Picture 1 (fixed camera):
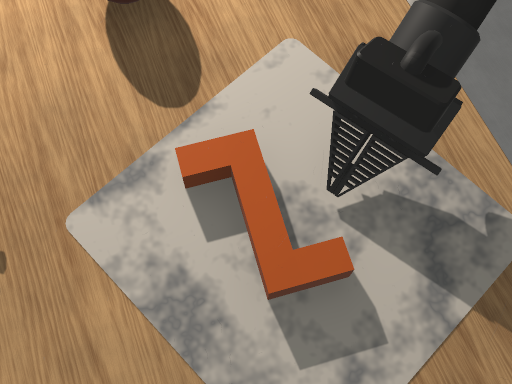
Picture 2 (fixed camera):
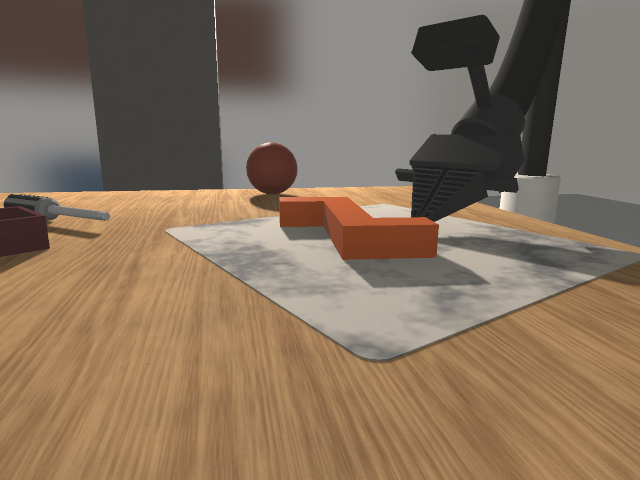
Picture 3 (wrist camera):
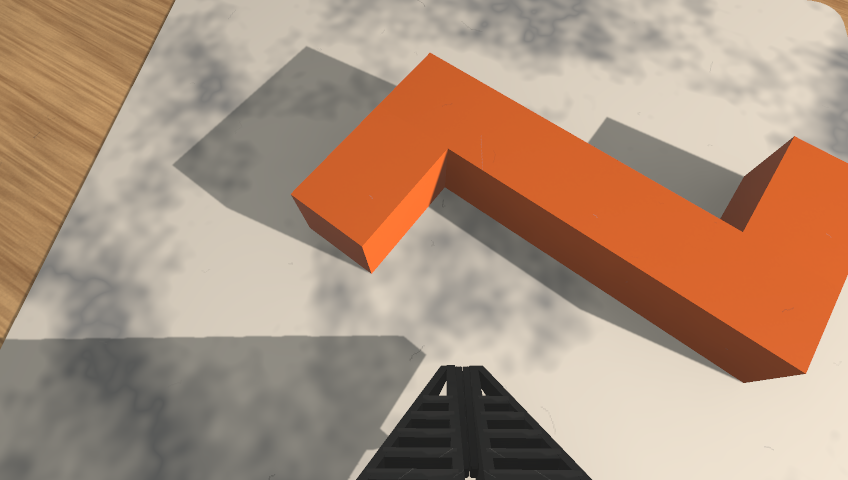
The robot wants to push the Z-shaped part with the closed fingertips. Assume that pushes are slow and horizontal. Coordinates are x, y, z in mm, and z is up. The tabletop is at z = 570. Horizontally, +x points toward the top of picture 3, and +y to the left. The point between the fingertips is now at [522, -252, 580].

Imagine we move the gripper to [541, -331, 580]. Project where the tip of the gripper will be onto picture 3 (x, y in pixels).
[726, 303]

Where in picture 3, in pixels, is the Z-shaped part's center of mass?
[576, 207]

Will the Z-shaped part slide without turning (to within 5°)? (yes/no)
no
